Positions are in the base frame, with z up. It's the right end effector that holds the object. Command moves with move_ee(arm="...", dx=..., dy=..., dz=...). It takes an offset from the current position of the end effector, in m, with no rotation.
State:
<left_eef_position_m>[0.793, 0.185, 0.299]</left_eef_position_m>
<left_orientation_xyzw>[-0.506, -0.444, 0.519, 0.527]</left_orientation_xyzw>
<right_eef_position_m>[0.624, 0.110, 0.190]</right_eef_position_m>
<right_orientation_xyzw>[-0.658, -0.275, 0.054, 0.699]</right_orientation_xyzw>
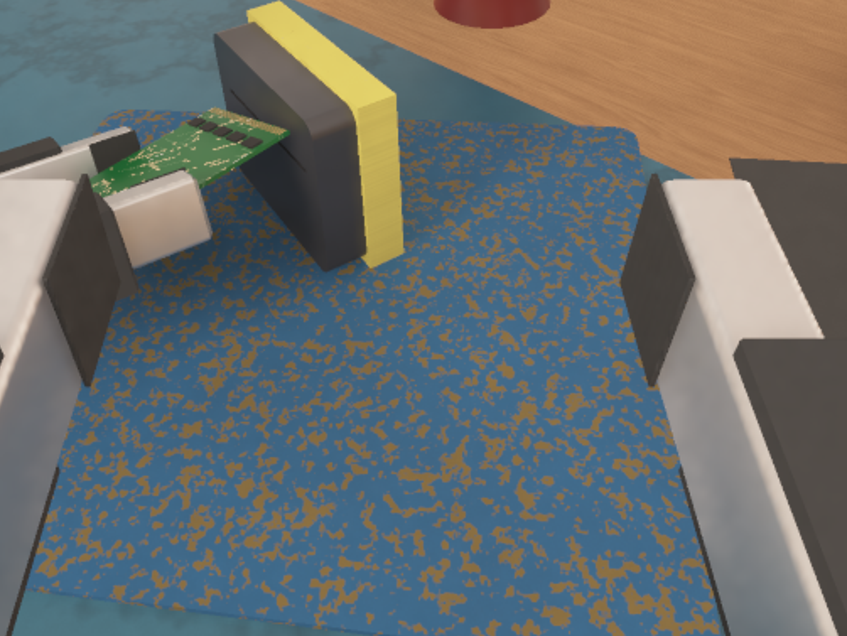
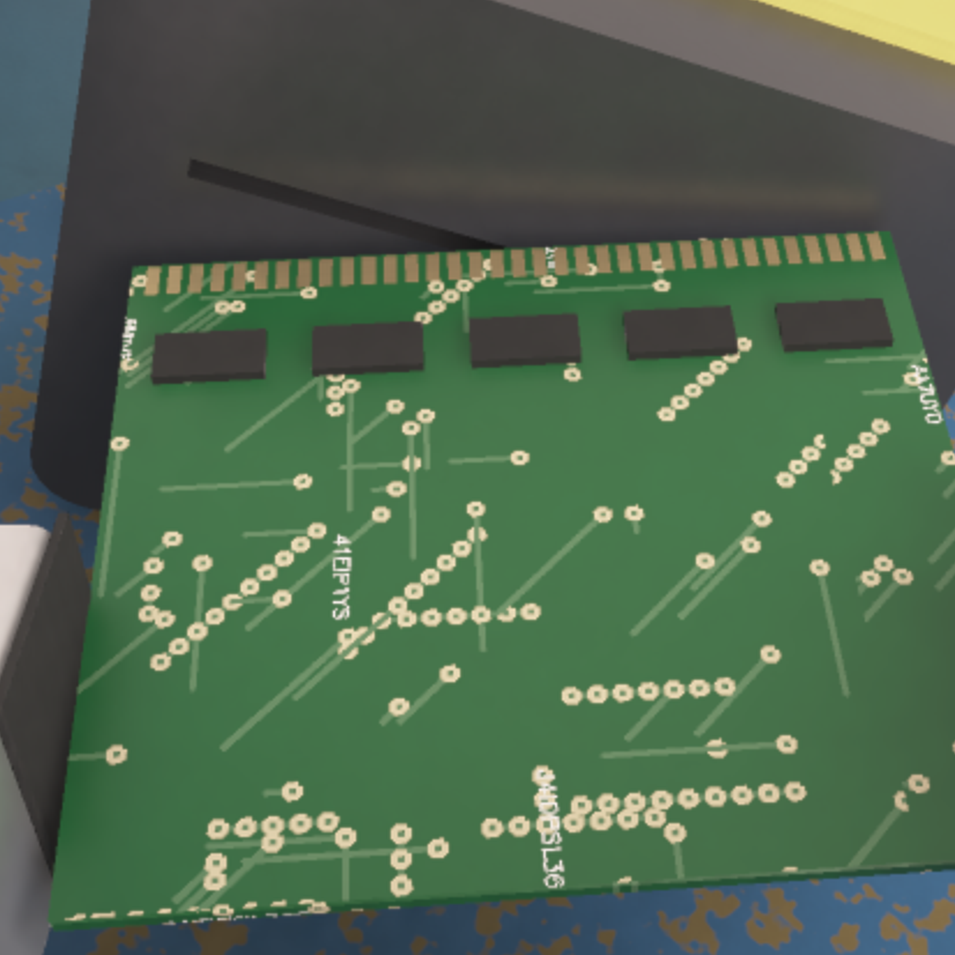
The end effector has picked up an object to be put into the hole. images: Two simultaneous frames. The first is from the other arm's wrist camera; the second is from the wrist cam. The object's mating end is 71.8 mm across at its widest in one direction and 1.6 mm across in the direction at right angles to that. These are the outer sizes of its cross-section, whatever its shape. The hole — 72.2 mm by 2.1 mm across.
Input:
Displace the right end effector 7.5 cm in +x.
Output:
move_ee(arm="right", dx=0.075, dy=0.000, dz=0.000)
